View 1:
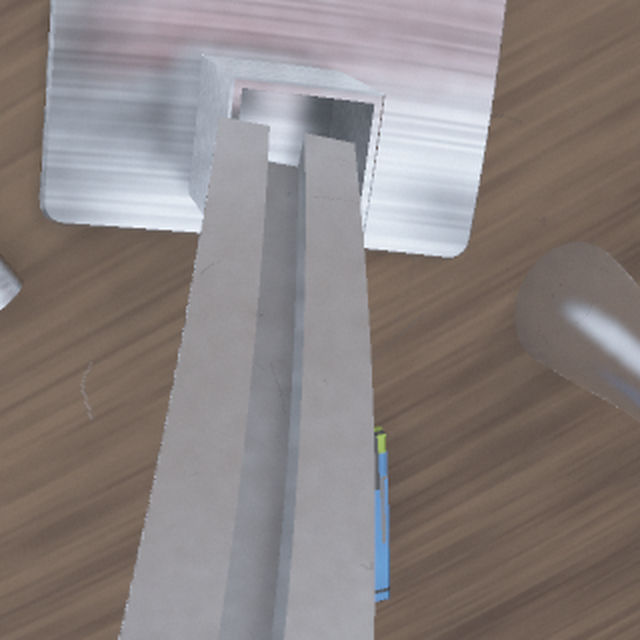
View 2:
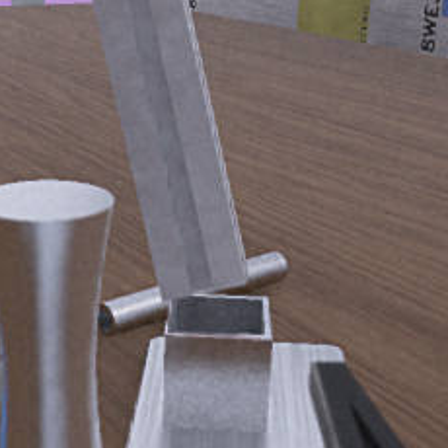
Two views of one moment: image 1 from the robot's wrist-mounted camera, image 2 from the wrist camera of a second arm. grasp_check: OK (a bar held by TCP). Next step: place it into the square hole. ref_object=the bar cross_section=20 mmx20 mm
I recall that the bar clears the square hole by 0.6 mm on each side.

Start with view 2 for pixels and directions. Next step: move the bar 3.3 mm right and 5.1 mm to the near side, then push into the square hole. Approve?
No. Tilt the bar's rear end 15° right and 14° to the near side, pivoting on its leading end. Then make that move, and push it straight in.
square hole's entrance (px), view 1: (301, 163)
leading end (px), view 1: (275, 189)
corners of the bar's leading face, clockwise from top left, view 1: (219, 116), (354, 143), (326, 259), (200, 233)
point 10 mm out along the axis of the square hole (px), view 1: (319, 179)
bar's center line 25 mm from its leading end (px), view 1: (270, 279)
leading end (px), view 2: (207, 286)
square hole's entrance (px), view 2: (219, 314)
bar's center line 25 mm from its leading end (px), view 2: (184, 185)
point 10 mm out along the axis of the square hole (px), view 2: (221, 275)
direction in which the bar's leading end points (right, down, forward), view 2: [0.22, 0.97, 0.08]
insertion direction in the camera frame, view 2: [-0.02, 0.94, 0.34]
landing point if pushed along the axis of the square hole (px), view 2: (206, 305)
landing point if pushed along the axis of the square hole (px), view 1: (267, 181)
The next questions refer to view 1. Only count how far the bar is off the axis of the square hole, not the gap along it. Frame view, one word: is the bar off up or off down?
down
